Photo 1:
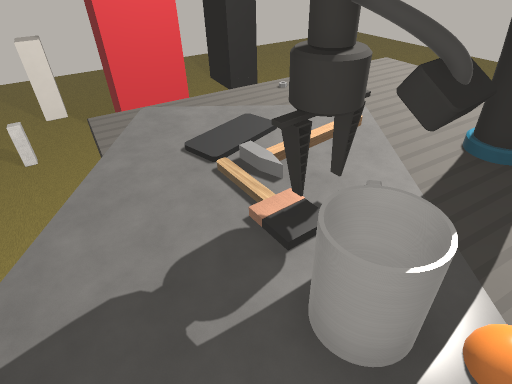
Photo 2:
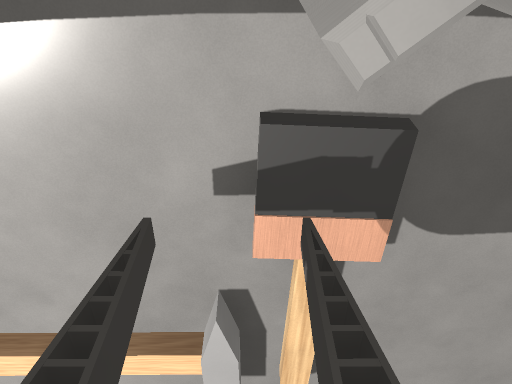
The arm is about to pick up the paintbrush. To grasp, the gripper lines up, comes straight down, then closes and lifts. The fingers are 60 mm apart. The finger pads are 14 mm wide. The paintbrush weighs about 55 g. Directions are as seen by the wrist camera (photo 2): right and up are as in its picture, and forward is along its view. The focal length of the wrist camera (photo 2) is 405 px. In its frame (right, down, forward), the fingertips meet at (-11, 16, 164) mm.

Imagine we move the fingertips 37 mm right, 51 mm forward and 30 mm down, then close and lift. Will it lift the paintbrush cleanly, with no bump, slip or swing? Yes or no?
Yes

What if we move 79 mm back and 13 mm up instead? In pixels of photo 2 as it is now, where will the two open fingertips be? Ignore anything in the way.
(58, 204) and (343, 204)

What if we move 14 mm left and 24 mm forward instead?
(136, 226) and (265, 226)

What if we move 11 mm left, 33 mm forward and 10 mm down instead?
(147, 244) and (270, 244)

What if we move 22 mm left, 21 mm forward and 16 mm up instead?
(116, 191) and (248, 192)
